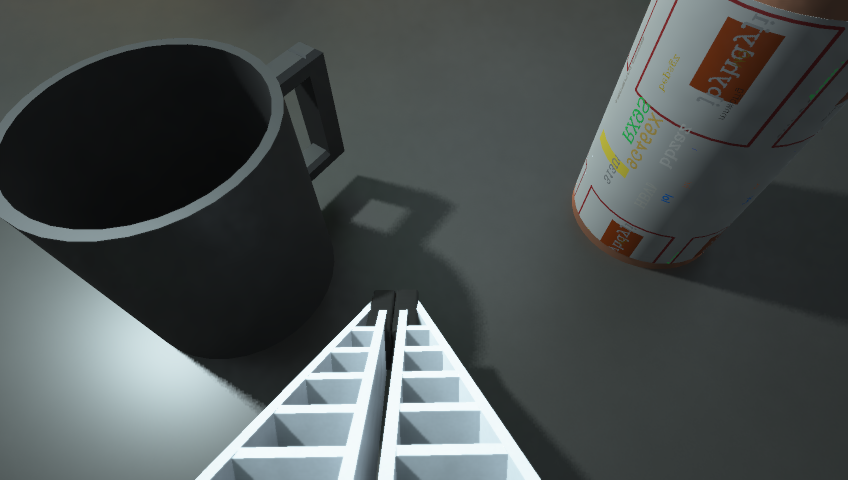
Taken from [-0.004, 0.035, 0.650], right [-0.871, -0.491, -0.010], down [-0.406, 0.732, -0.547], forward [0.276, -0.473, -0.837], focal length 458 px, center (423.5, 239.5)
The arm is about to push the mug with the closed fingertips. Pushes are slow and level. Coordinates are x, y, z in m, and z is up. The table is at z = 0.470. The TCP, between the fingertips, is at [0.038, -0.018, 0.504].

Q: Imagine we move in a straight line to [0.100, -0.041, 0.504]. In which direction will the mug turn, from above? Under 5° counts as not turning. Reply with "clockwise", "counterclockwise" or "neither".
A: counterclockwise

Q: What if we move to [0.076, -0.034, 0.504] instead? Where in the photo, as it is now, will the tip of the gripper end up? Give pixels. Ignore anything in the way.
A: [335, 230]
